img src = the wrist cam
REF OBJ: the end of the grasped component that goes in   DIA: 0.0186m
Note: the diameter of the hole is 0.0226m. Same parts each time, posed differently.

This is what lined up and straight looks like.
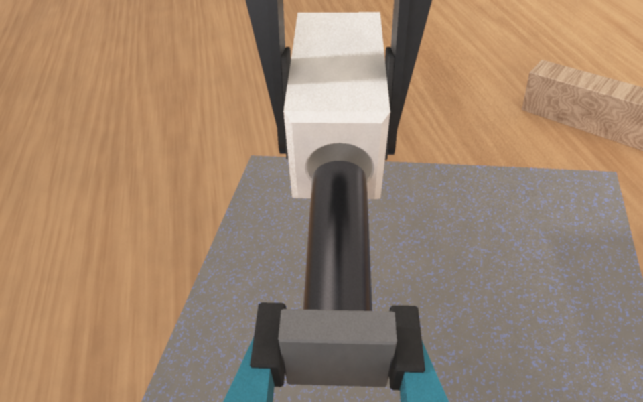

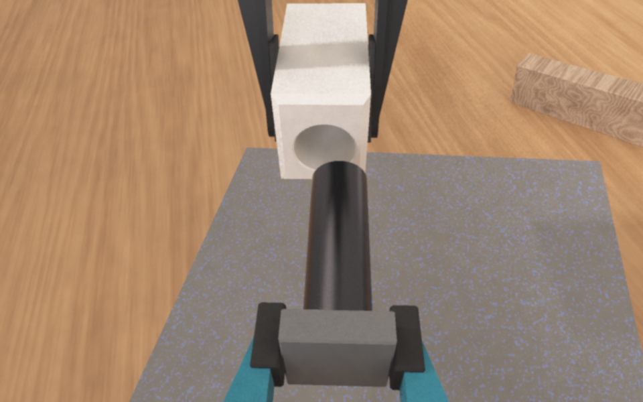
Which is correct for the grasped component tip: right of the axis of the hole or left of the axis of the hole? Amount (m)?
0.0054 m right
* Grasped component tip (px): (339, 180)
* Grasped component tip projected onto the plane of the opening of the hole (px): (339, 146)
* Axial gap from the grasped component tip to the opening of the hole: 0.0173 m

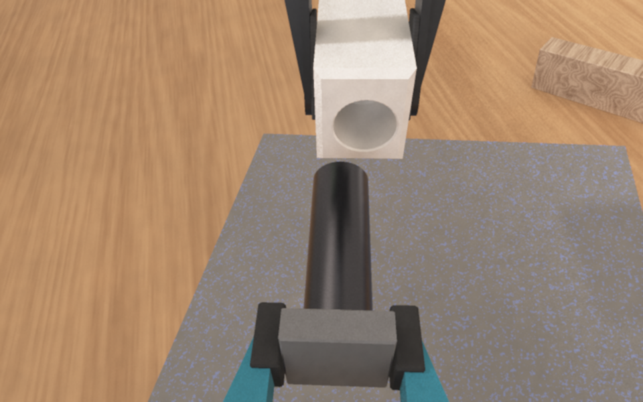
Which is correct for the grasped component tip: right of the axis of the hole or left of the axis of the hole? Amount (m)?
0.0087 m left
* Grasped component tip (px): (340, 181)
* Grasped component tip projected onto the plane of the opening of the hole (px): (341, 139)
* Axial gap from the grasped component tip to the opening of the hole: 0.0210 m

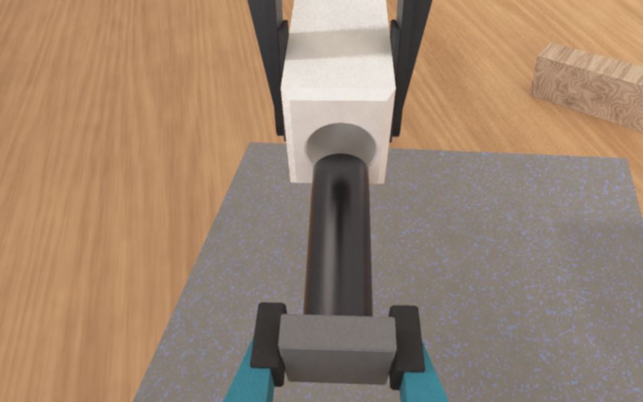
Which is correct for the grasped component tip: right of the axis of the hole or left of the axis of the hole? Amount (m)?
0.0001 m right
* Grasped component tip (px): (340, 172)
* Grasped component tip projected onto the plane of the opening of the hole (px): (340, 166)
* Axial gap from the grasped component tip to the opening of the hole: 0.0030 m

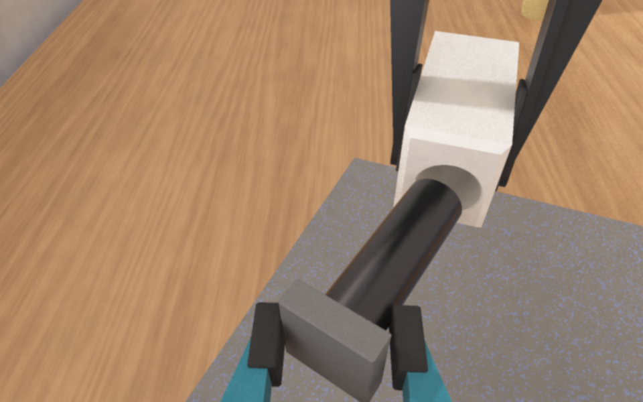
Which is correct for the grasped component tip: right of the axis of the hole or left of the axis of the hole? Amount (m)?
0.0031 m left
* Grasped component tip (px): (434, 201)
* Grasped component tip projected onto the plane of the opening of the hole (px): (439, 177)
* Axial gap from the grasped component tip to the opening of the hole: 0.0117 m

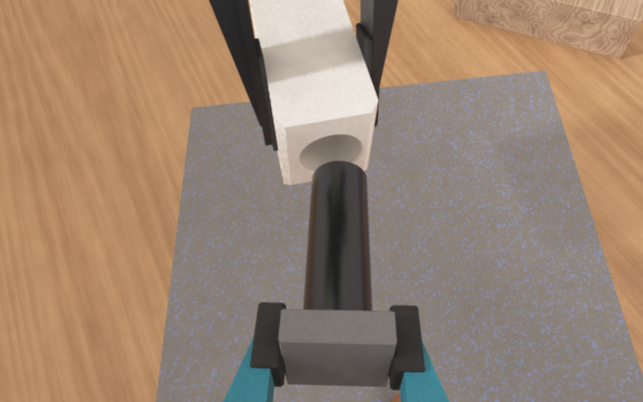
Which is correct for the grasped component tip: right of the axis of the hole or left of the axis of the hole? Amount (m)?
0.0005 m right
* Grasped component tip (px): (339, 180)
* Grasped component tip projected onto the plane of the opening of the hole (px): (331, 150)
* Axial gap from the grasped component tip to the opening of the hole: 0.0125 m

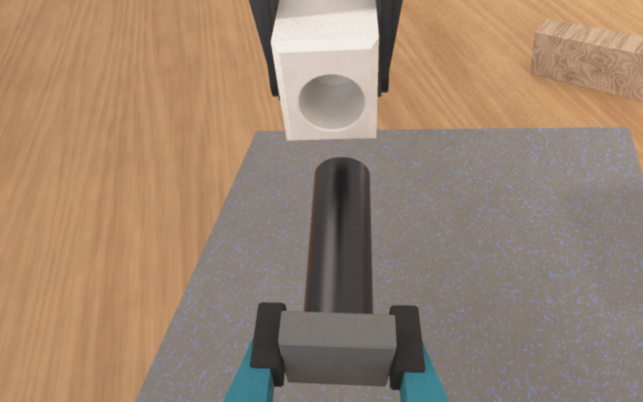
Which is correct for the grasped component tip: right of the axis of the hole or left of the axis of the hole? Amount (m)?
0.0040 m right
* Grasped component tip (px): (342, 176)
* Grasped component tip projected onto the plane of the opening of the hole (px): (342, 137)
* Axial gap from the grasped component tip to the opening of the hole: 0.0202 m

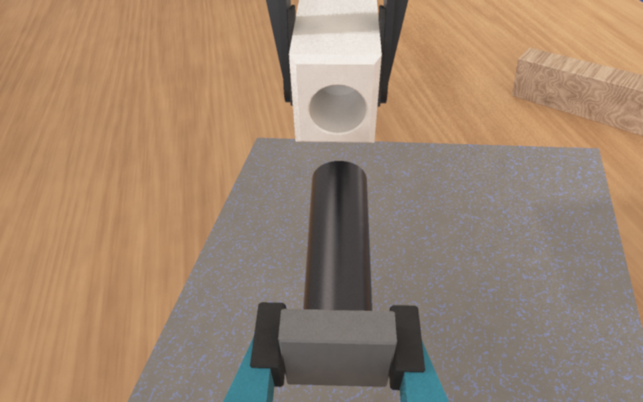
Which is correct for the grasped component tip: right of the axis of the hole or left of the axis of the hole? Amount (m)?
0.0014 m right
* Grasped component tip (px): (339, 180)
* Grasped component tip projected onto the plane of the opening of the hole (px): (341, 113)
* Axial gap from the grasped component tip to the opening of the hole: 0.0380 m
